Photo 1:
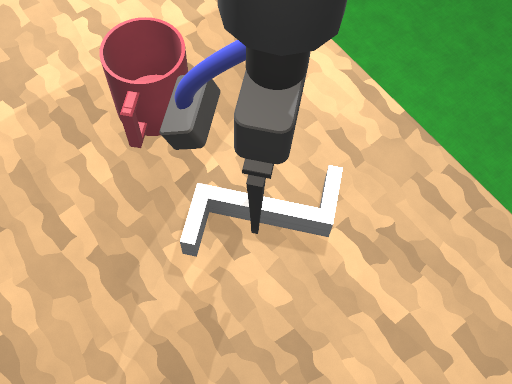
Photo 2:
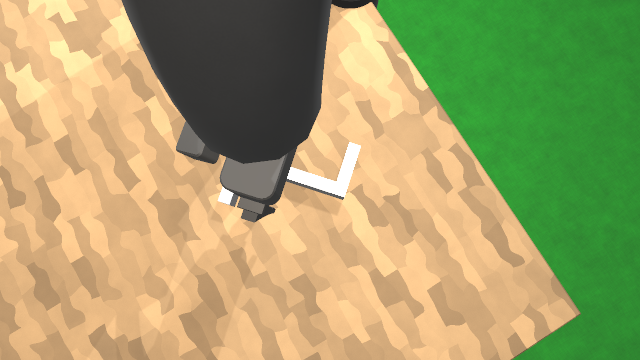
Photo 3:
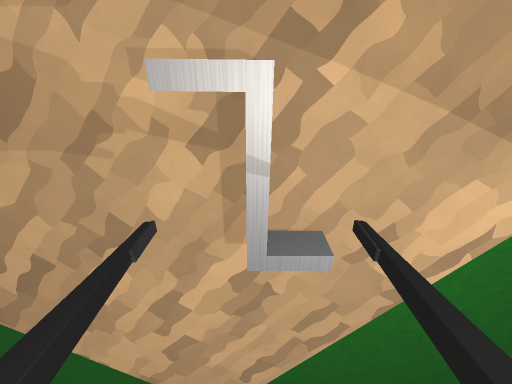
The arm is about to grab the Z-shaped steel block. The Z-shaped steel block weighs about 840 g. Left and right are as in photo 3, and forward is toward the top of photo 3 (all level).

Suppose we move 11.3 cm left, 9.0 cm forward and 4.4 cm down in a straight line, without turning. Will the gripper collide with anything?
No
